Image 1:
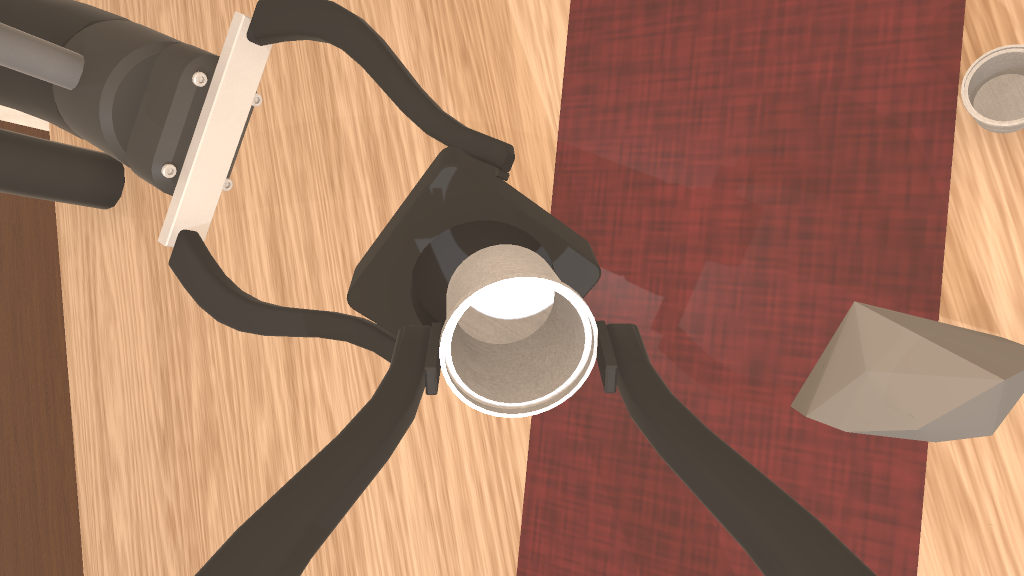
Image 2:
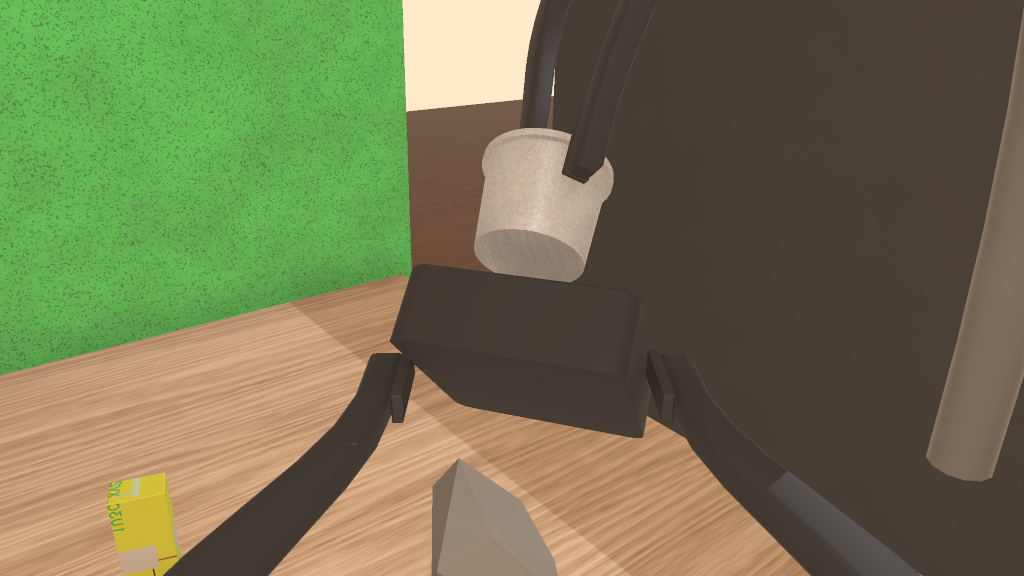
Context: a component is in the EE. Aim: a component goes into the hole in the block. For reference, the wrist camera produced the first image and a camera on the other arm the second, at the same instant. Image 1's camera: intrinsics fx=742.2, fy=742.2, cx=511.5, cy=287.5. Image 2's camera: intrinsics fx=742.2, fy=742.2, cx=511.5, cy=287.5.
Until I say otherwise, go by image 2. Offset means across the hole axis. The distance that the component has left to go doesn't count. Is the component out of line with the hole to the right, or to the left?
left

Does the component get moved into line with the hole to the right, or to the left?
right

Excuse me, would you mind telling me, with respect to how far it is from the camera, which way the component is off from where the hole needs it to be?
Too far from the camera

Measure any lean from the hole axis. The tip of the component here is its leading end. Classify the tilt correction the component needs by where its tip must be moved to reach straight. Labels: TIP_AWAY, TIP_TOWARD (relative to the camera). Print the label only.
TIP_AWAY

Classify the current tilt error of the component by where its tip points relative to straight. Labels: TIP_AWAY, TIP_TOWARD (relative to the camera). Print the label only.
TIP_TOWARD

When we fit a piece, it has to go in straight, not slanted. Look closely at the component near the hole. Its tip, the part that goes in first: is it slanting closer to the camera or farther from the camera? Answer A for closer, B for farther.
A

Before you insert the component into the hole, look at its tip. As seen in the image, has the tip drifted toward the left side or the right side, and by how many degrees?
The right side, 2 degrees
